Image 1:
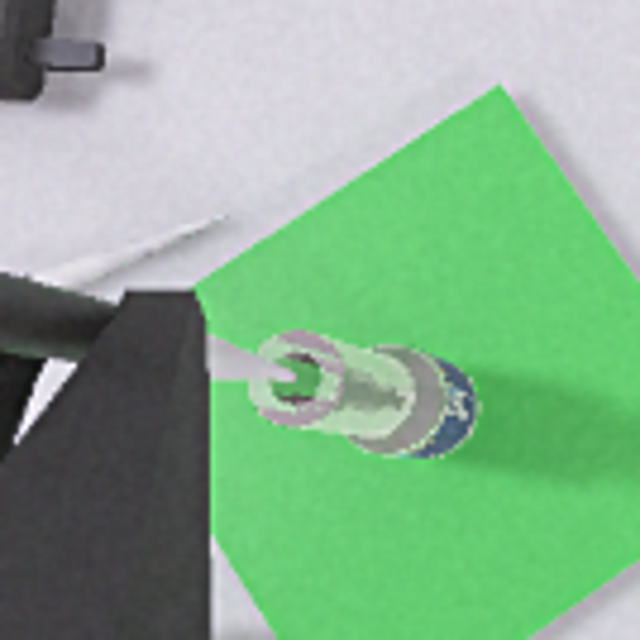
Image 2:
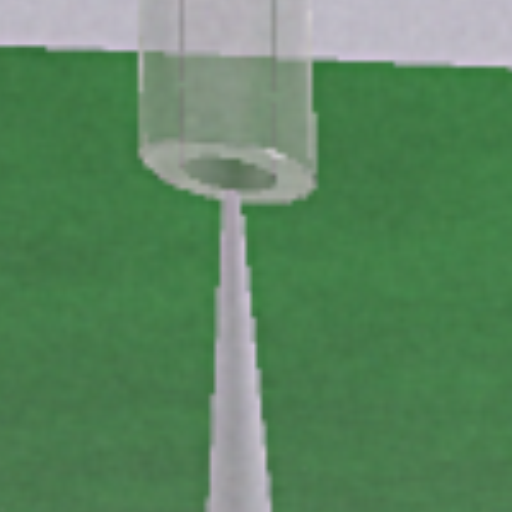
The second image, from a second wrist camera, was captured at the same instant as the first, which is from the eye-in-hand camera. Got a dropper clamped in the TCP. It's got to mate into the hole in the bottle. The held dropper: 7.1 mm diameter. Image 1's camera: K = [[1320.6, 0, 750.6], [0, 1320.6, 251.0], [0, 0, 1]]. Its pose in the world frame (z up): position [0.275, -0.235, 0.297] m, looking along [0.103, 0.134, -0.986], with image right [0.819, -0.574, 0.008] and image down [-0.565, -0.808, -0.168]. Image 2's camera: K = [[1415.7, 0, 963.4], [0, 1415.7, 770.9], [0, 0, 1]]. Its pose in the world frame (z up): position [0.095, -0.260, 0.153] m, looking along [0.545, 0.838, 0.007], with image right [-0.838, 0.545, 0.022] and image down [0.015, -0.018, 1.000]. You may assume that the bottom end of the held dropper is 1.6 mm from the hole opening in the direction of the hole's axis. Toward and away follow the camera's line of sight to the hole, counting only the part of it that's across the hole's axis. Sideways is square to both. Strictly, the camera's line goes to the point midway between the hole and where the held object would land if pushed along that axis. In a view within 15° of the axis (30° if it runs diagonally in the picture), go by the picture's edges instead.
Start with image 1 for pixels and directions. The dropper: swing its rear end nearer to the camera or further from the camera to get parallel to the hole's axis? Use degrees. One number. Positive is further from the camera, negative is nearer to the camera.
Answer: 0
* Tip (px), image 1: (291, 376)
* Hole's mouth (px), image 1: (295, 378)
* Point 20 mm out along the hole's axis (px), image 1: (246, 367)
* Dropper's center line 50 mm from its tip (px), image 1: (144, 343)
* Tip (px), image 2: (231, 192)
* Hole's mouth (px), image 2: (230, 174)
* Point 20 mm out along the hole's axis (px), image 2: (235, 382)
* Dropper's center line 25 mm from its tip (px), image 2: (238, 452)
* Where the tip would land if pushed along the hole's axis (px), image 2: (231, 175)
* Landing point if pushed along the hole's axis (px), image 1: (295, 377)
